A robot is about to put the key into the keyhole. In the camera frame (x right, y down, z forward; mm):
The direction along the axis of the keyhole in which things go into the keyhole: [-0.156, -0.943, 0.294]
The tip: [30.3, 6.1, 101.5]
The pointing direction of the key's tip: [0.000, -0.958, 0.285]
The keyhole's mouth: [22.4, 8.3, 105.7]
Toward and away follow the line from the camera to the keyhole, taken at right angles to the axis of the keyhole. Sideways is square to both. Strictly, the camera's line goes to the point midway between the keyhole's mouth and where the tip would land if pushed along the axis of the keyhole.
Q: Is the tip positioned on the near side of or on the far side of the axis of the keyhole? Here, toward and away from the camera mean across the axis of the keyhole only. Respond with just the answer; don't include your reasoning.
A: Near side

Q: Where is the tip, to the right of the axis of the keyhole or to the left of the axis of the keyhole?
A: Right

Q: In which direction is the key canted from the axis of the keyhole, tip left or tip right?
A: Right
